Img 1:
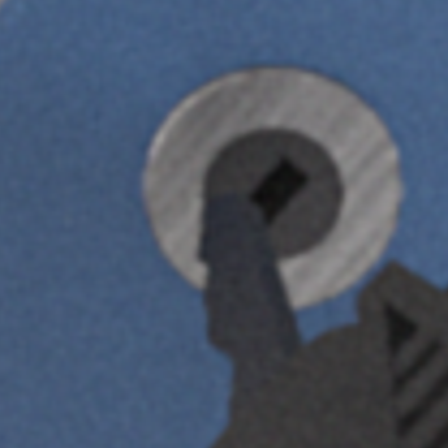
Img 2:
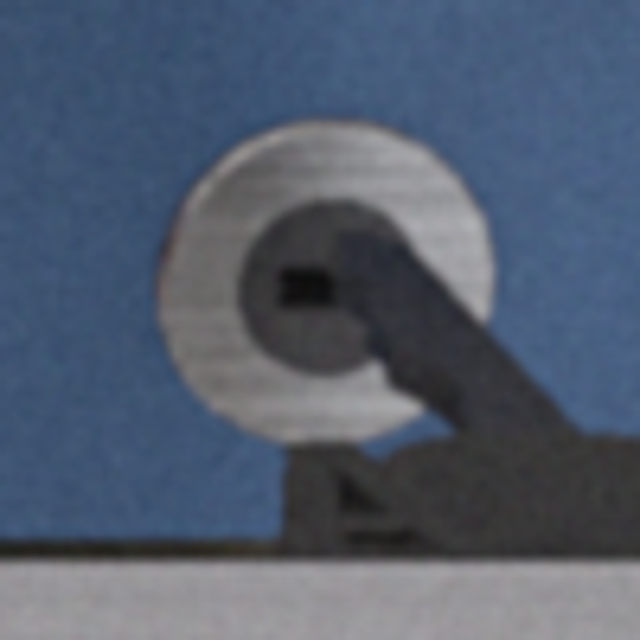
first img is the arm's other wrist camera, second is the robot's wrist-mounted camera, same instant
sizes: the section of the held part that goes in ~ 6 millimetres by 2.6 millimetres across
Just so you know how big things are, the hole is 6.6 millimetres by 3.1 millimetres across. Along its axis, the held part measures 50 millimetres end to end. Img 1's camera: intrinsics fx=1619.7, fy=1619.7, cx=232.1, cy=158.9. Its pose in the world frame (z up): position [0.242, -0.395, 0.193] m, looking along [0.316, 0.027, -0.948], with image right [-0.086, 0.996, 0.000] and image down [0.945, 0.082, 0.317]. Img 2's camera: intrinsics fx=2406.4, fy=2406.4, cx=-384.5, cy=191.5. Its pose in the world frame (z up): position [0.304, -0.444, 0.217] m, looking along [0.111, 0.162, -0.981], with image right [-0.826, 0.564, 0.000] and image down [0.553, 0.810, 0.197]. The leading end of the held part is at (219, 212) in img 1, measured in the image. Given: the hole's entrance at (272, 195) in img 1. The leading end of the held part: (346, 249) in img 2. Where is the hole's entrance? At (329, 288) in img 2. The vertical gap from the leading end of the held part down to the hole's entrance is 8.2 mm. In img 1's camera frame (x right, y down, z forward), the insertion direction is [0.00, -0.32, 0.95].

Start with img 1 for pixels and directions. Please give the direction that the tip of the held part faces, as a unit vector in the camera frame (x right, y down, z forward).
[-0.12, -0.39, 0.91]
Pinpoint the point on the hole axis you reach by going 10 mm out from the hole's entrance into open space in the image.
(275, 238)
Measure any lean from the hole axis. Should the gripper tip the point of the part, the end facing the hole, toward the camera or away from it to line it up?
Away from it
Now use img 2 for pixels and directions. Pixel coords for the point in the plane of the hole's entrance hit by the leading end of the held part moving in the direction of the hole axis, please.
(308, 221)
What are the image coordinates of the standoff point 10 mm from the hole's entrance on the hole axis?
(377, 327)
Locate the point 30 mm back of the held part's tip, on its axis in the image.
(529, 467)
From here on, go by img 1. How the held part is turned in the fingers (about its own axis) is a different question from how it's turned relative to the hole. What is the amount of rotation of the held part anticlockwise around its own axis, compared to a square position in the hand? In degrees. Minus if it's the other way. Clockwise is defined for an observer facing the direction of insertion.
0
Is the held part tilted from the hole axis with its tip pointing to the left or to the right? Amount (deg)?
left, 7°
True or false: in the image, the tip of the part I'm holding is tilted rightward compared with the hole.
False
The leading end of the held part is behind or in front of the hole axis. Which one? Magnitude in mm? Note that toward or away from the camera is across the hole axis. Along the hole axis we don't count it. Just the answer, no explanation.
in front, 2 mm
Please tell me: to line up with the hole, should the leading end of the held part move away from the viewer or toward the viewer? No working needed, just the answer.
away
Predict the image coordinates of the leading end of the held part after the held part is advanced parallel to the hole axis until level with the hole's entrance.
(219, 178)
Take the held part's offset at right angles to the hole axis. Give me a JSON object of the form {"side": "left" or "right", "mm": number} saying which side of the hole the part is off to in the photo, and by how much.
{"side": "left", "mm": 4}
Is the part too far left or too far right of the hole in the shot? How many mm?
Left, 4 mm
